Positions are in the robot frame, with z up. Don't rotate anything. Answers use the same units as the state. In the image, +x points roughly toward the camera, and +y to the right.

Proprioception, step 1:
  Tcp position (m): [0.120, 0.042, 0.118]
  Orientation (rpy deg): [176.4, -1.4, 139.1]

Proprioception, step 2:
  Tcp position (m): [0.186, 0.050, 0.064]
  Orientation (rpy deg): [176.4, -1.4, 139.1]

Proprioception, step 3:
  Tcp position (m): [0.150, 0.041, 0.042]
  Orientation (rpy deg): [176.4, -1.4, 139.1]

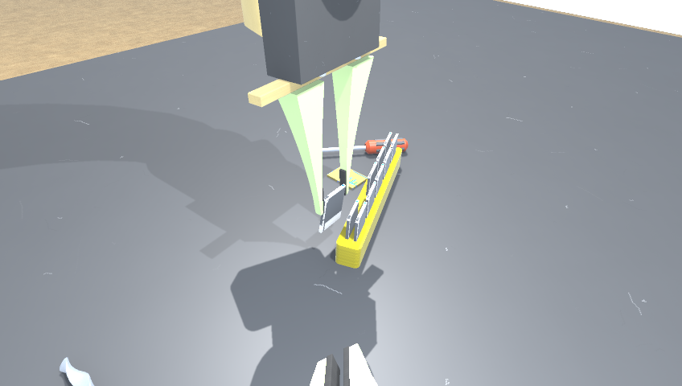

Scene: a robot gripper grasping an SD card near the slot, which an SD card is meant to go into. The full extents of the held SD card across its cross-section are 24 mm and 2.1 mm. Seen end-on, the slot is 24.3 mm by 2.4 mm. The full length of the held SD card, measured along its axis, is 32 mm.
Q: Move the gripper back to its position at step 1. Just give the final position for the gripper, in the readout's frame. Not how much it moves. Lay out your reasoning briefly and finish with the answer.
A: Now at [0.150, 0.041, 0.042]
Move by [-0.030, 0.001, 0.076]
x: 0.150 - 0.030 = 0.120
y: 0.041 + 0.001 = 0.042
z: 0.042 + 0.076 = 0.118
So: [0.120, 0.042, 0.118]

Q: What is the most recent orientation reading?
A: [176.4, -1.4, 139.1]
